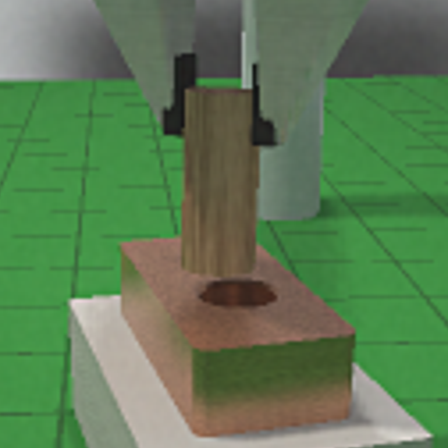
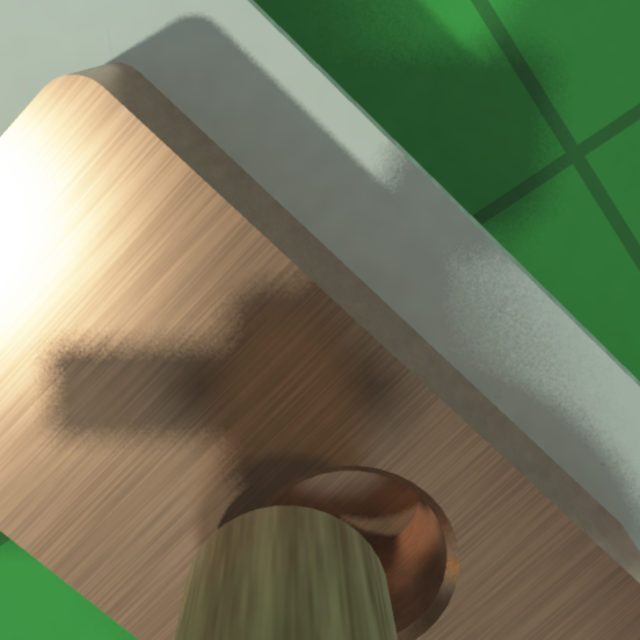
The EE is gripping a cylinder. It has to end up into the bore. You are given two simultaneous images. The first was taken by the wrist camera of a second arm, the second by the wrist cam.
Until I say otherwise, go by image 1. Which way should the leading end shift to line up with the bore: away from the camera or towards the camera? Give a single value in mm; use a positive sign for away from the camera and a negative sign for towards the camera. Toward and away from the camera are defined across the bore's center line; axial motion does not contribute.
-3.5
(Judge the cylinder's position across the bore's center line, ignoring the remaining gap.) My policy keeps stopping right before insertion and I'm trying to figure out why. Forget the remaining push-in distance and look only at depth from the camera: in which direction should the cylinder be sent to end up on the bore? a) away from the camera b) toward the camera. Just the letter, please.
b
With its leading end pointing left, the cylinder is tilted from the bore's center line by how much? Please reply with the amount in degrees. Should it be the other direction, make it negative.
+1.4
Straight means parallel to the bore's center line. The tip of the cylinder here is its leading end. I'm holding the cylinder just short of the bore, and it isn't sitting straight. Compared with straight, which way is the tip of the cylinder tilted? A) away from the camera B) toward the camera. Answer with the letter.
B
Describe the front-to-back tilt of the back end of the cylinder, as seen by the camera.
Leaning away from the camera
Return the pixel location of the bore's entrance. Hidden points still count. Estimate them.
(238, 292)
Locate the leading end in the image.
(217, 266)
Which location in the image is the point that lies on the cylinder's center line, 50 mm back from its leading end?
(224, 91)
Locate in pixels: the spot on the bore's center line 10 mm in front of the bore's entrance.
(238, 259)
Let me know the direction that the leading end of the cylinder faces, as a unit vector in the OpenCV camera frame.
[-0.03, 0.95, 0.31]
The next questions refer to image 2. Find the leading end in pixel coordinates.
(286, 600)
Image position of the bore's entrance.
(348, 566)
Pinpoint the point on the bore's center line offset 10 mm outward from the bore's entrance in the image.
(355, 620)
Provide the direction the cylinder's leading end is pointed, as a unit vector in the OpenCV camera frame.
[0.01, -0.22, 0.98]
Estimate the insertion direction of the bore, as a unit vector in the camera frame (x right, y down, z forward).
[0.00, -0.28, 0.96]
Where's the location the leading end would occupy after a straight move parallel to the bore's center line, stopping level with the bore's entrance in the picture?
(286, 564)
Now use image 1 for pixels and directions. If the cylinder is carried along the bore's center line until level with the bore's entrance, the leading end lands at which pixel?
(217, 288)
